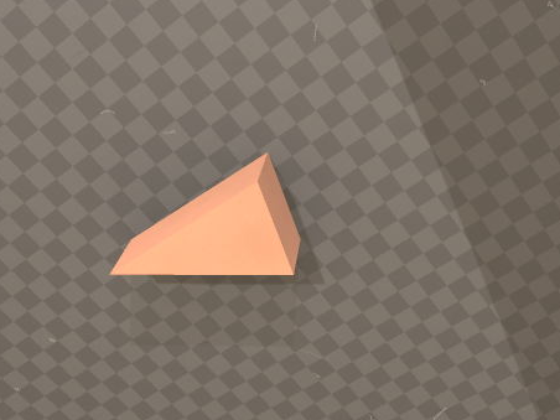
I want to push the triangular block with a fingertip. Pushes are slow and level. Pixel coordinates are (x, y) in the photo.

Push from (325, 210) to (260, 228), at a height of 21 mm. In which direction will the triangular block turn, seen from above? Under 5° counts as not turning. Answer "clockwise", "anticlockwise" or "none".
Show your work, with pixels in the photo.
In the photo, it goes mostly left.
The center of mass is at (226, 227). Projected to the push's height, it's at (222, 237).
The push's line passes through the center of mass.
Pushing left, through the center of mass, slides it with almost no turn.
Answer: none
